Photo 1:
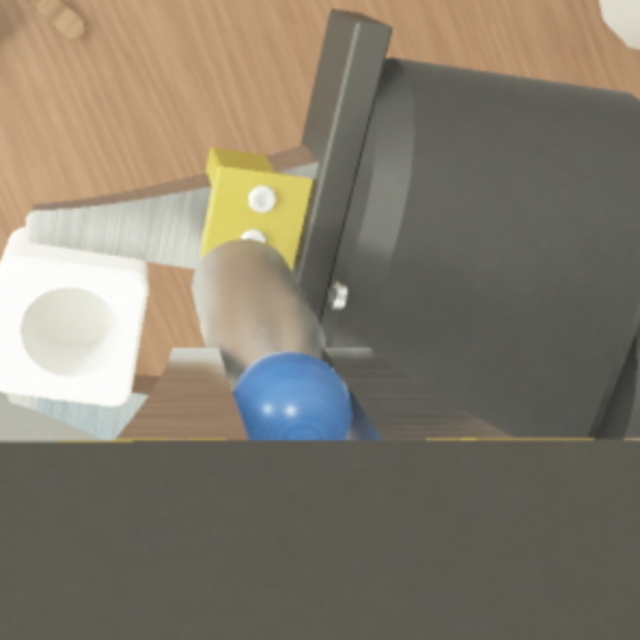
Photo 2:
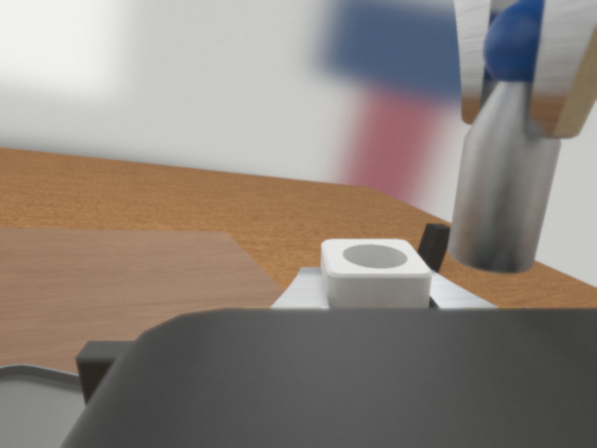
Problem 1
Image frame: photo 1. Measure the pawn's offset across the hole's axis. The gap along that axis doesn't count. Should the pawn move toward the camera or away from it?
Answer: away
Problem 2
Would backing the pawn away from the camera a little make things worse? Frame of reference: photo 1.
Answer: No
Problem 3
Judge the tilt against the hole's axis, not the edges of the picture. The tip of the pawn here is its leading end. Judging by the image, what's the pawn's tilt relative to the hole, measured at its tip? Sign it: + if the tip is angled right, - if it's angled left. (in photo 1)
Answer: -2°
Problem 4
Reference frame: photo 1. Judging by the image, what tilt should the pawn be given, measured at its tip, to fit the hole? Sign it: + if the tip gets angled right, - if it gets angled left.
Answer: 2°
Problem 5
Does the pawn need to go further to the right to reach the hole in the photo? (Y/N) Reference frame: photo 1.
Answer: N
